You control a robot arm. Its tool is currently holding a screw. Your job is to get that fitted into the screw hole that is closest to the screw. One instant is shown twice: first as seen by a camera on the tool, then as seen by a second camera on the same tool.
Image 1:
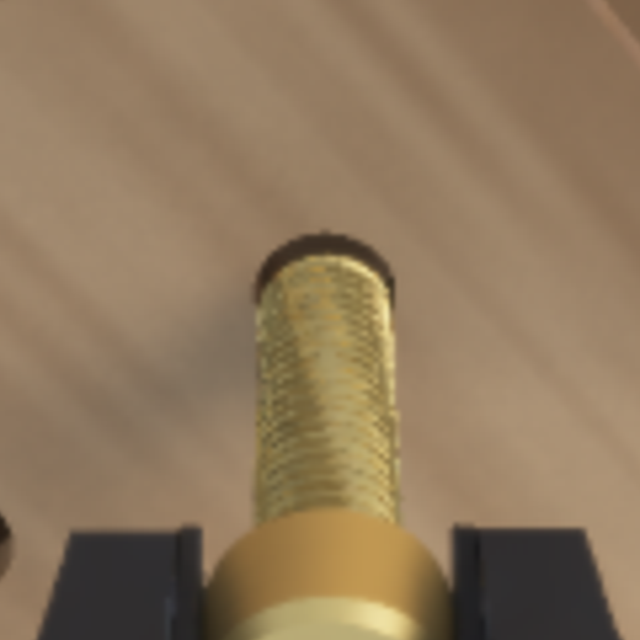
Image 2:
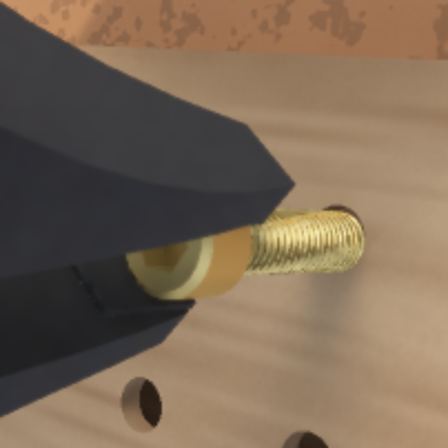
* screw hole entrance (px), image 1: (324, 293)
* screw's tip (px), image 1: (325, 306)
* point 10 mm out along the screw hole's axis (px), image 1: (325, 390)
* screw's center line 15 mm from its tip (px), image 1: (326, 457)
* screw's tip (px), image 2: (339, 241)
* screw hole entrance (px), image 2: (336, 237)
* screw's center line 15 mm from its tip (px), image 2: (272, 241)
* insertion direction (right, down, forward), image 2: [0.64, 0.01, 0.77]
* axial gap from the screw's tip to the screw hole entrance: 0.2 mm
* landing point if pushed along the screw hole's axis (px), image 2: (340, 241)
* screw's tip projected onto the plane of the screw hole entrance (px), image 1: (325, 305)
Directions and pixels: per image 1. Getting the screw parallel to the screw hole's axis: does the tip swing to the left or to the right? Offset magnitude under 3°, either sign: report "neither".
neither
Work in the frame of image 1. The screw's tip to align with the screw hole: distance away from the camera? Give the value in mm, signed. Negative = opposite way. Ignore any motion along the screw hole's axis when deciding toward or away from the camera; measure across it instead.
-0.8
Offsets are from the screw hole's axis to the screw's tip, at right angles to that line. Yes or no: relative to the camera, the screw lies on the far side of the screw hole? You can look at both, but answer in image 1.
Yes
